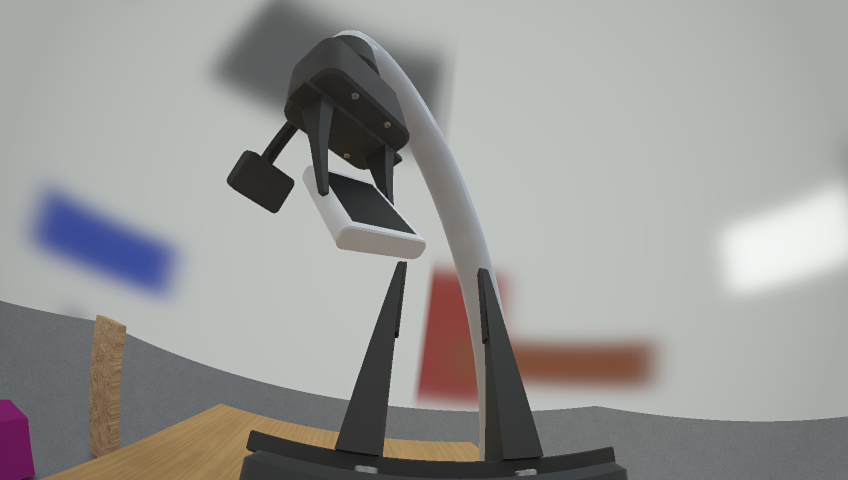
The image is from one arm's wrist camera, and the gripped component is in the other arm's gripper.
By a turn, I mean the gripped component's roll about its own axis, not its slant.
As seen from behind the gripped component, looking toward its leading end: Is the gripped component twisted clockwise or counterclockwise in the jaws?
clockwise
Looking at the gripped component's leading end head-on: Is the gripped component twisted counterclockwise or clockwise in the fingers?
counterclockwise
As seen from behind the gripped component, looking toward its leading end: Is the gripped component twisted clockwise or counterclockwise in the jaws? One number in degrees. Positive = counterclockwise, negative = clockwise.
-15
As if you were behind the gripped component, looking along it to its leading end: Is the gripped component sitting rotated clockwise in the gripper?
yes
